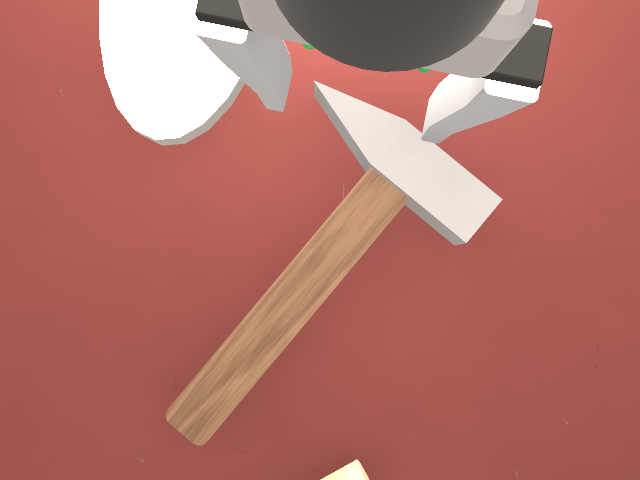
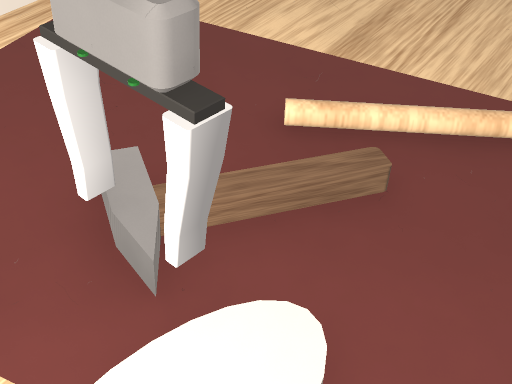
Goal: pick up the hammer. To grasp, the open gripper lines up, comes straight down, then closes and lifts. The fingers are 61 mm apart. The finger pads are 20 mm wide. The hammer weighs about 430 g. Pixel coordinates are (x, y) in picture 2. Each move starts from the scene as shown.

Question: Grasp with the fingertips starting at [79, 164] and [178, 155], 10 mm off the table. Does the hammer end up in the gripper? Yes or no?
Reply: No

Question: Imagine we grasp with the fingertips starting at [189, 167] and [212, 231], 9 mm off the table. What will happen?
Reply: It's held firmly, and lifts cleanly.

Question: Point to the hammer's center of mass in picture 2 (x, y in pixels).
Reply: [144, 205]

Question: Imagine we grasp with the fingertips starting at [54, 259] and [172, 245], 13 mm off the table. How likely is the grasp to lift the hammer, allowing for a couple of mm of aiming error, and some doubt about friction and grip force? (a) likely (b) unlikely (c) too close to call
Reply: c

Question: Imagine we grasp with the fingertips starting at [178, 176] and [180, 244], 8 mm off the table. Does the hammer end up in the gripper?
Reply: Yes

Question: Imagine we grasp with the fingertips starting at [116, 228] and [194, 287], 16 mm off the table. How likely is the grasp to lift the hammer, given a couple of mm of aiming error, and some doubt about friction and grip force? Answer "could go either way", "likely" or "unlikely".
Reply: unlikely

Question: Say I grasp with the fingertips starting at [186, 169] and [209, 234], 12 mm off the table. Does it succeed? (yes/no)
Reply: yes
